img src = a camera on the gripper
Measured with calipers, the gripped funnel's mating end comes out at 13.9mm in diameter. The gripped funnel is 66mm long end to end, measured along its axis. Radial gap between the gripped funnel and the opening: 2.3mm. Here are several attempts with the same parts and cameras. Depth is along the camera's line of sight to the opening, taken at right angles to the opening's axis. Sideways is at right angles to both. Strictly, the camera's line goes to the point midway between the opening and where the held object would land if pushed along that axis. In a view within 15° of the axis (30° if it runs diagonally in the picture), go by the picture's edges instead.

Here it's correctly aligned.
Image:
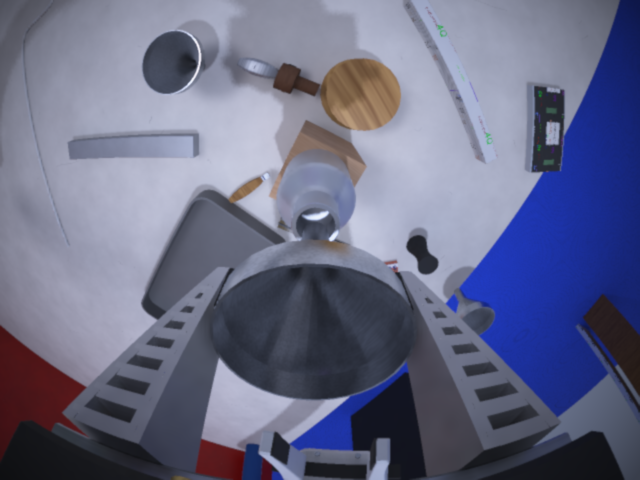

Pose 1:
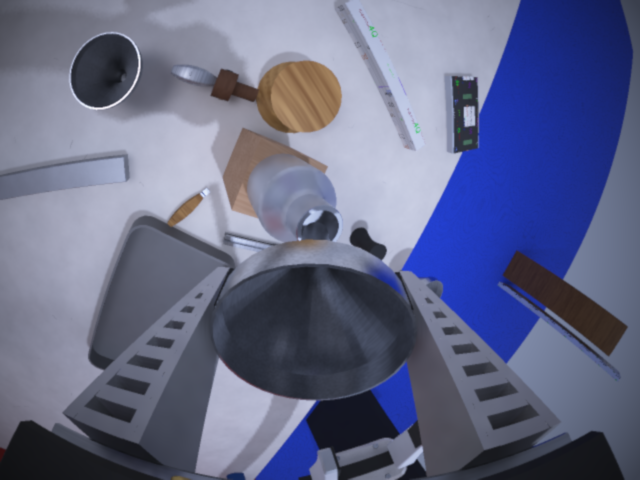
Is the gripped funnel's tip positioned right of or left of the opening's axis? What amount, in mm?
Left, 3 mm
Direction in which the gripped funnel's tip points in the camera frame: [0.00, -0.48, 0.88]

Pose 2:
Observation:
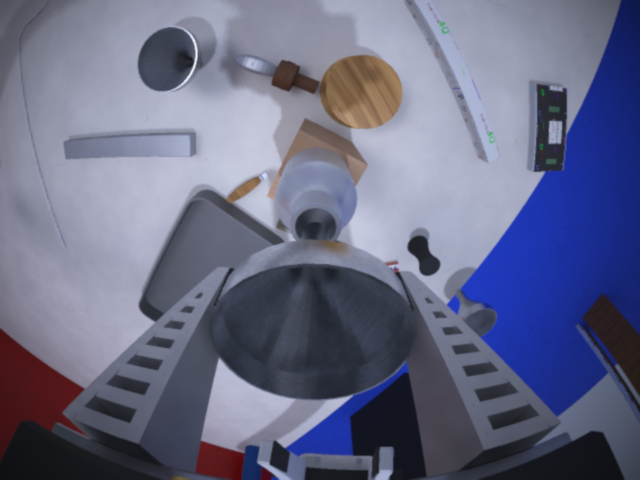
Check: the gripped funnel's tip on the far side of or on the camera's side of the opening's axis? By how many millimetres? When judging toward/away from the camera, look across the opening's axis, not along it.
Far side, 2 mm
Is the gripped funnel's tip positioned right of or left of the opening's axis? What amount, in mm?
0 mm
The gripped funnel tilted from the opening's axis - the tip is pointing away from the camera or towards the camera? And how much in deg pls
0°
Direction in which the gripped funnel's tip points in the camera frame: [0.00, -0.48, 0.88]
